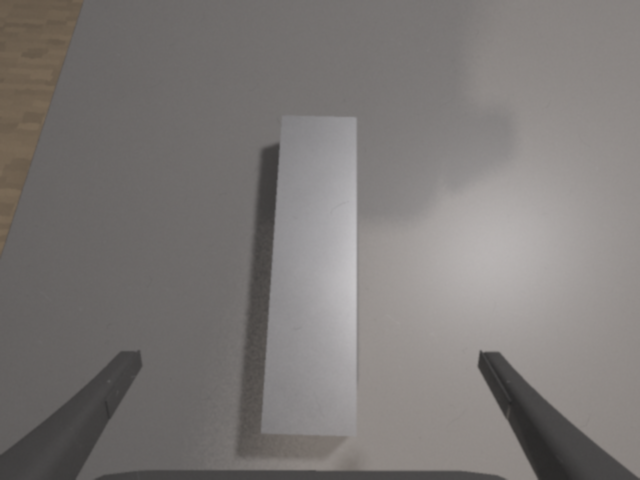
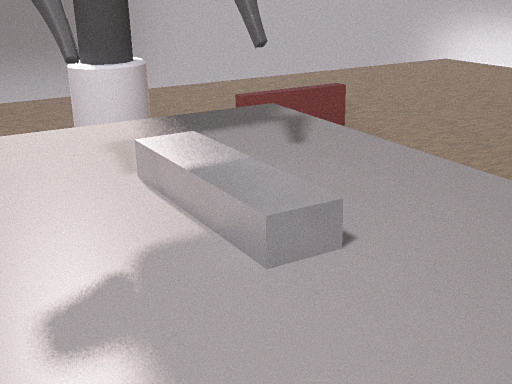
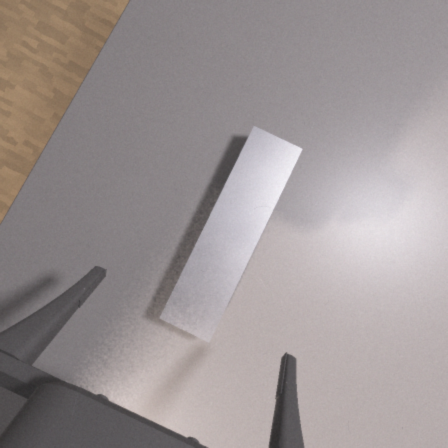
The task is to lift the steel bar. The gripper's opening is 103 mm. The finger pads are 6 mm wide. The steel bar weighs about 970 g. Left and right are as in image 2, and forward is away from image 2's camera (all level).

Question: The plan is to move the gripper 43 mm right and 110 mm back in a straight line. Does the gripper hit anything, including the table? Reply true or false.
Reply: false
